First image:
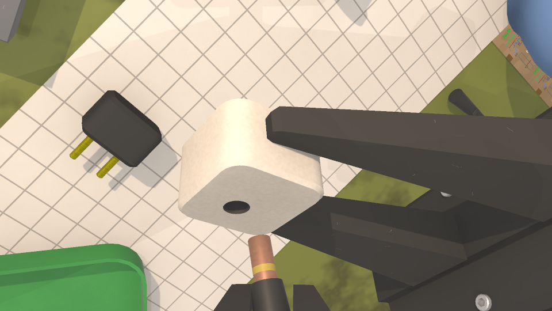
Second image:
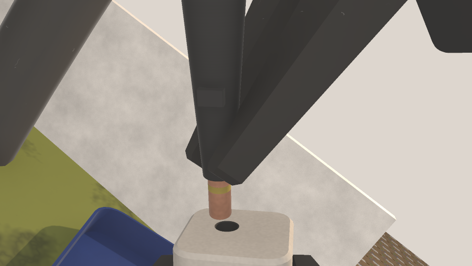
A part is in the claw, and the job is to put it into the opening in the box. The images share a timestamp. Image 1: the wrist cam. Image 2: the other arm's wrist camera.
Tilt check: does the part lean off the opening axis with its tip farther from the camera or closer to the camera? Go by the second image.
Farther
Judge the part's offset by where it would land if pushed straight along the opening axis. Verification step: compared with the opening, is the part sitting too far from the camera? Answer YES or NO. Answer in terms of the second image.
NO
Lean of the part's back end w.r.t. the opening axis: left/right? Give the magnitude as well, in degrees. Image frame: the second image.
1.3° left
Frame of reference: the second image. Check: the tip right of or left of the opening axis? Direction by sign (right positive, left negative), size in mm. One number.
-1.5
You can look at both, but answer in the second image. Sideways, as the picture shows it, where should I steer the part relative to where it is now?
Further right
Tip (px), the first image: (258, 238)
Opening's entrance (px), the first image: (236, 207)
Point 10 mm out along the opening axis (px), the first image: (236, 250)
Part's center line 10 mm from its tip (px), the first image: (266, 284)
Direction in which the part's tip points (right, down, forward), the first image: [-0.17, -0.85, 0.49]
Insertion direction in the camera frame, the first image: [-0.05, -0.81, 0.58]
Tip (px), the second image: (220, 213)
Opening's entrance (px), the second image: (226, 226)
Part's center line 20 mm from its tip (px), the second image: (217, 128)
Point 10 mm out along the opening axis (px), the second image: (226, 185)
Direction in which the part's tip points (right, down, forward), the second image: [0.01, 0.93, 0.37]
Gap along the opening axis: 5.7 mm
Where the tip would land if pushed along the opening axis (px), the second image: (220, 237)
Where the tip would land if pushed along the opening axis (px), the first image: (258, 215)
